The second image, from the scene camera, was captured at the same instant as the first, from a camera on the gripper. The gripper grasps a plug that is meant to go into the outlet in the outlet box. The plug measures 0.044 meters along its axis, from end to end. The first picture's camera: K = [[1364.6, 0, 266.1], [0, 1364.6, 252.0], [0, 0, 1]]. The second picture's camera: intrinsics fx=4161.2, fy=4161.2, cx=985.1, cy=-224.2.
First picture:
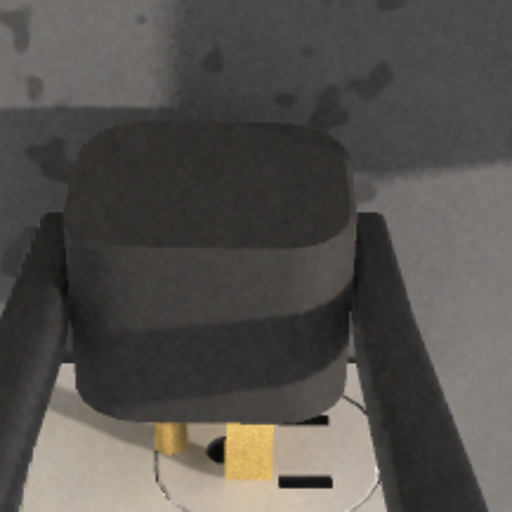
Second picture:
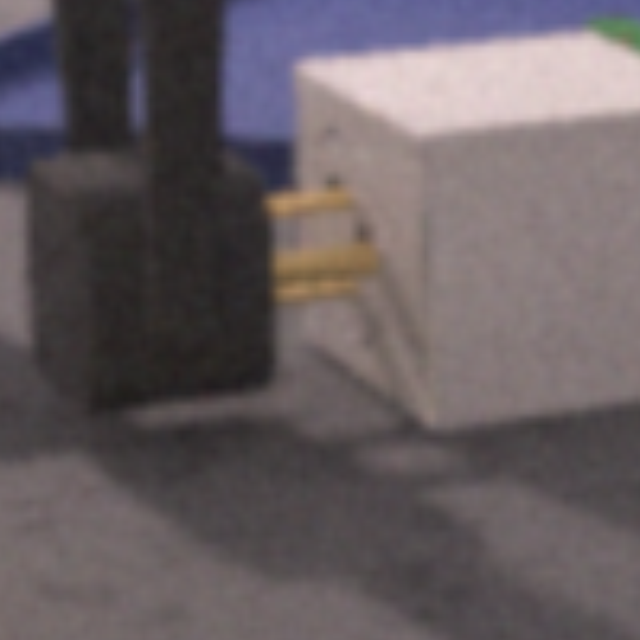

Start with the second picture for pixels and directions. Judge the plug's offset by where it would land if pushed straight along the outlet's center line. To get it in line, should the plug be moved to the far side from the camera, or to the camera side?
To the far side from the camera, 7 mm.
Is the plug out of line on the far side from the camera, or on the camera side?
On the camera side, 7 mm.
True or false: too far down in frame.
True
